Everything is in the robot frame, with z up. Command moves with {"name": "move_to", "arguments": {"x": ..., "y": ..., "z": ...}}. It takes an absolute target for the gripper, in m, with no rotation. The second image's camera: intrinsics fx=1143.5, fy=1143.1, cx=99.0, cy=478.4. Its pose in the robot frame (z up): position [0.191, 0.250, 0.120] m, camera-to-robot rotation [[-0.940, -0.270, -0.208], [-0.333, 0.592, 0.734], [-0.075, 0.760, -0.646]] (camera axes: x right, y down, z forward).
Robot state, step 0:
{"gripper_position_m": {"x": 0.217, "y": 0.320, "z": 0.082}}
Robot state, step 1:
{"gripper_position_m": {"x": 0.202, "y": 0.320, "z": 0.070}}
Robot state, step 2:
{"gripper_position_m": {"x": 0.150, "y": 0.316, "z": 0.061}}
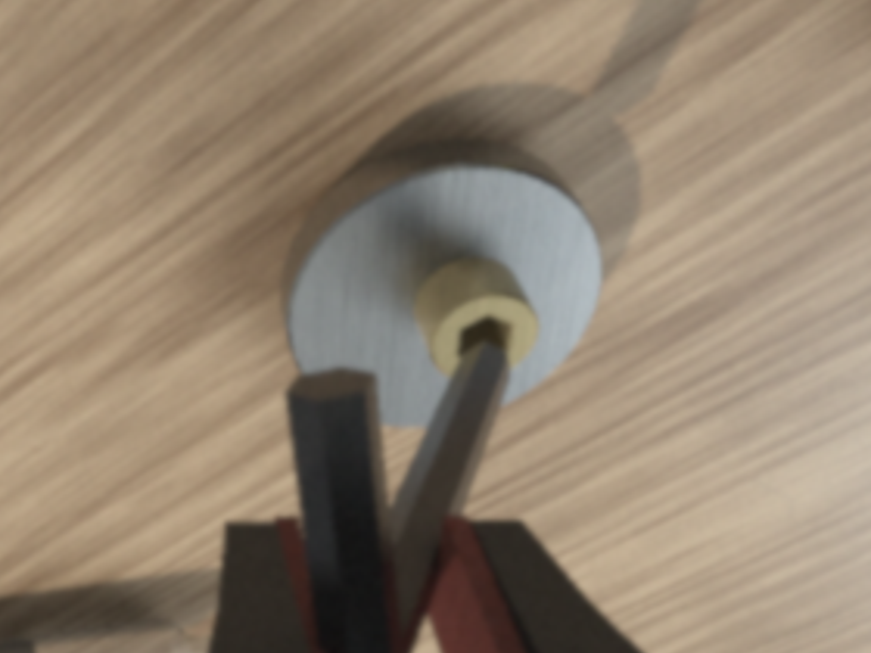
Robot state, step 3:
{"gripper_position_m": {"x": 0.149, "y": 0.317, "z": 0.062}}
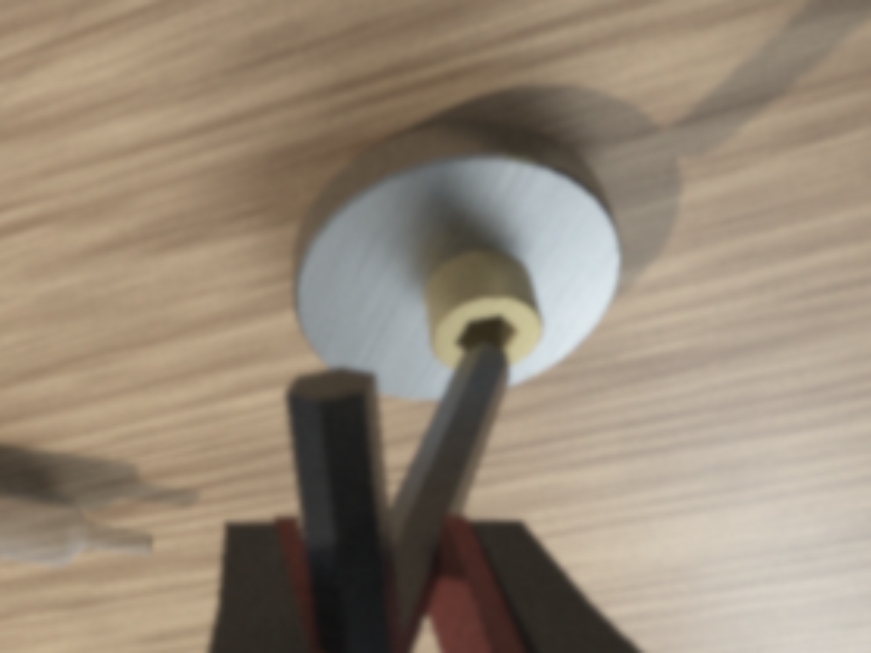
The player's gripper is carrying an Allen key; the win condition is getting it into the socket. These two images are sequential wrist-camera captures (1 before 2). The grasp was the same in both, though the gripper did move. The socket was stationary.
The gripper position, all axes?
{"x": 0.149, "y": 0.317, "z": 0.062}

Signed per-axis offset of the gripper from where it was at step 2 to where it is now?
{"x": -0.001, "y": 0.001, "z": 0.001}
